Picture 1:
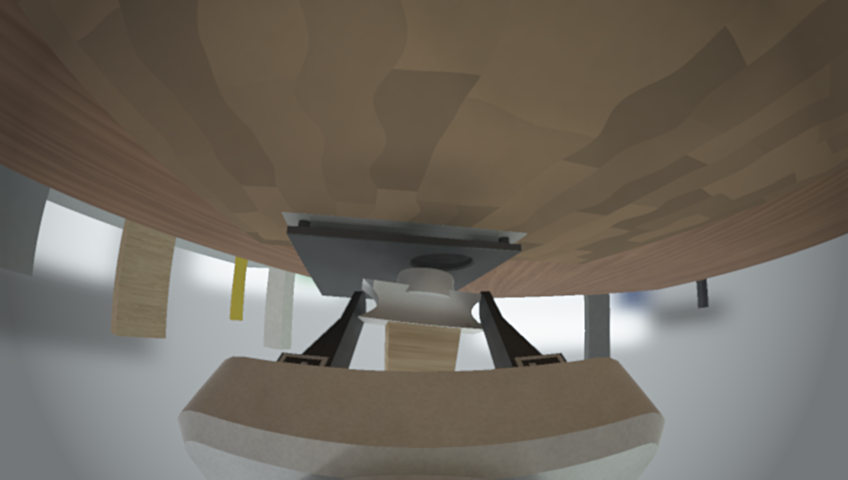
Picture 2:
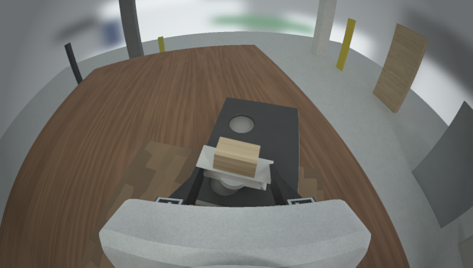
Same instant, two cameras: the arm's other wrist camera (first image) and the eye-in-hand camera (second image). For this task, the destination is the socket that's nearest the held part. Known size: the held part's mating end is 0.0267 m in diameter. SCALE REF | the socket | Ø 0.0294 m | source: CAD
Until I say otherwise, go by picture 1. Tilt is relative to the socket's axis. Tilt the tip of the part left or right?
Left
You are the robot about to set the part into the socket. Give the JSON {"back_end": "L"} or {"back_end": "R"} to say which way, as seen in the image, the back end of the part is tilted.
{"back_end": "L"}
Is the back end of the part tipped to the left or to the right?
left
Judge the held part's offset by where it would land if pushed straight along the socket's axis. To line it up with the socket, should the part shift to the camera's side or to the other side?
the camera's side
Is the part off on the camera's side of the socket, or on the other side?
the other side
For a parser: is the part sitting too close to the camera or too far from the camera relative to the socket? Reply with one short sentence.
It is too far from the camera.
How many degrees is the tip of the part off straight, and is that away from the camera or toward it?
3.7°, away from the camera
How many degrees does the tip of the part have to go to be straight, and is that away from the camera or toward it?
3.7°, toward the camera
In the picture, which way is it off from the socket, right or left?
left
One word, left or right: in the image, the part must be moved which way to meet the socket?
right
